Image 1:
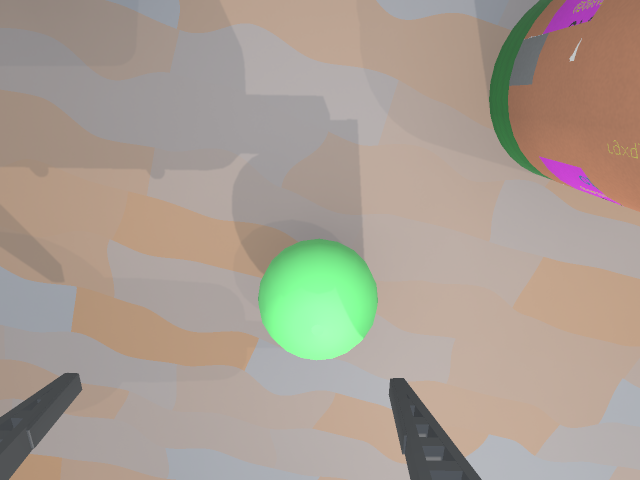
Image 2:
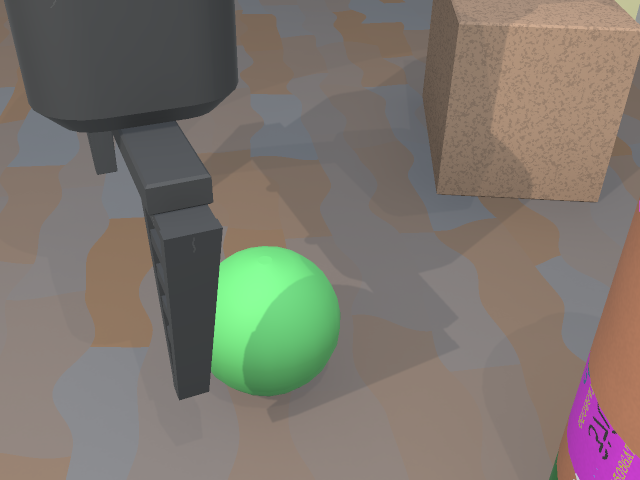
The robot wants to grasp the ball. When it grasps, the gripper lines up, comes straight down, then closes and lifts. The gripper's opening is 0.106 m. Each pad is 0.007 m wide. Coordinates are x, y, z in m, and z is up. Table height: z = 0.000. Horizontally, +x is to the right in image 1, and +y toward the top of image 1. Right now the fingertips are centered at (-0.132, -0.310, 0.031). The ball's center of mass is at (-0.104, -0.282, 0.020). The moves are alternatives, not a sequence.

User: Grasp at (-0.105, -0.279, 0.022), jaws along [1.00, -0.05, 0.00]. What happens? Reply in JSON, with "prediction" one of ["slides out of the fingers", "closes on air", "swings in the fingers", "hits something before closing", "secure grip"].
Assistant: {"prediction": "secure grip"}

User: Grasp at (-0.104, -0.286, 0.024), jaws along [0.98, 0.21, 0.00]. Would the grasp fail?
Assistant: No.

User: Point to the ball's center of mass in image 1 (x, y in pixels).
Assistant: (318, 298)

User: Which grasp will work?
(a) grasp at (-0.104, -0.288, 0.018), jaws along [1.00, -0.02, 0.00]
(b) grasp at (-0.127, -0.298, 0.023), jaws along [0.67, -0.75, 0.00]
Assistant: (a)

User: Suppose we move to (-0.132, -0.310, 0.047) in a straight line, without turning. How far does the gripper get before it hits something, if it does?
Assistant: All the way
